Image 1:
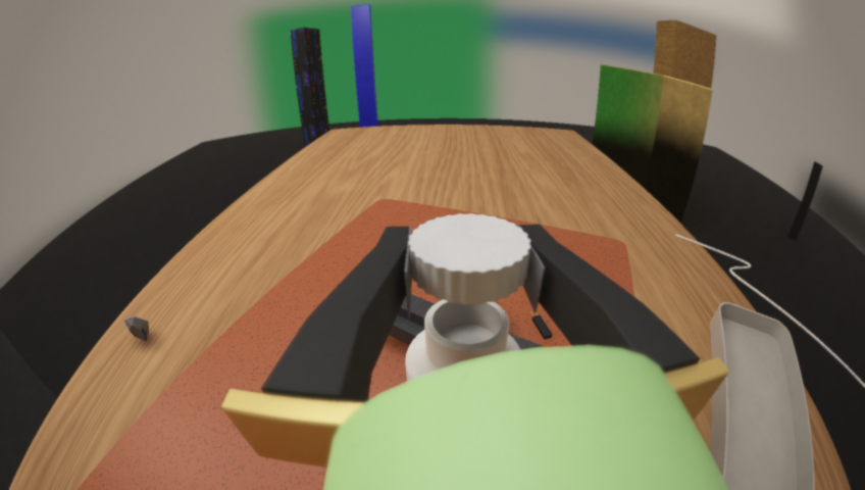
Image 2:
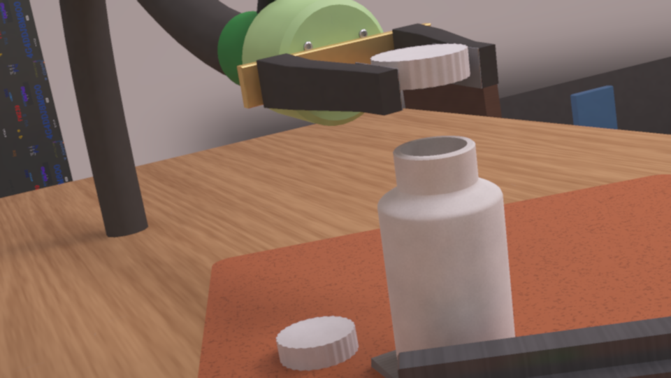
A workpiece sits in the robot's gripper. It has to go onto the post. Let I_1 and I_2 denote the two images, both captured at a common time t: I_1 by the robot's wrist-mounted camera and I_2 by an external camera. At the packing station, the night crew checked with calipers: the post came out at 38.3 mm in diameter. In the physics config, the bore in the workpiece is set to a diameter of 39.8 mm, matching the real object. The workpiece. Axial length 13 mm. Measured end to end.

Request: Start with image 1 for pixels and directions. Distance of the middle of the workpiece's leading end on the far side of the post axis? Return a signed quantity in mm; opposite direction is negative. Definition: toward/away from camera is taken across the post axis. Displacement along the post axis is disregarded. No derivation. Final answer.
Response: -5.6

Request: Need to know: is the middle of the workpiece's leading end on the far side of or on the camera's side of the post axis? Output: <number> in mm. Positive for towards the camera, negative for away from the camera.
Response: 5.6

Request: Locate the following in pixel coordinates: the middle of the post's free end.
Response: (467, 319)

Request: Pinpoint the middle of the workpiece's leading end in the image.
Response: (468, 268)

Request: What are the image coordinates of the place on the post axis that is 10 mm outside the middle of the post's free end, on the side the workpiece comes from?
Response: (468, 301)

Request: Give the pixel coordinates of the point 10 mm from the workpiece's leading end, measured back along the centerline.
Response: (469, 245)

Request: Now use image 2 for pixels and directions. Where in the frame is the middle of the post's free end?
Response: (433, 146)

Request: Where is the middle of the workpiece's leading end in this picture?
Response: (421, 80)

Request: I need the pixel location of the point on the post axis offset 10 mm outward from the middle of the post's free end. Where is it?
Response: (431, 125)

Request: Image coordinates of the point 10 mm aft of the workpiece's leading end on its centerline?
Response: (419, 58)

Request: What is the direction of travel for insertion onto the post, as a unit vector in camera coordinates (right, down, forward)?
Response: [0.14, 0.95, 0.29]

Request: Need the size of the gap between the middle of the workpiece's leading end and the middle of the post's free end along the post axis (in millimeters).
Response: 30.6 mm

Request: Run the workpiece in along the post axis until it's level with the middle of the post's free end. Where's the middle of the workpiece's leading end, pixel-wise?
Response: (428, 144)

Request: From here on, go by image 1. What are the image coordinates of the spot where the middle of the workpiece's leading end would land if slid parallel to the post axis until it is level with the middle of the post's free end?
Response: (465, 327)
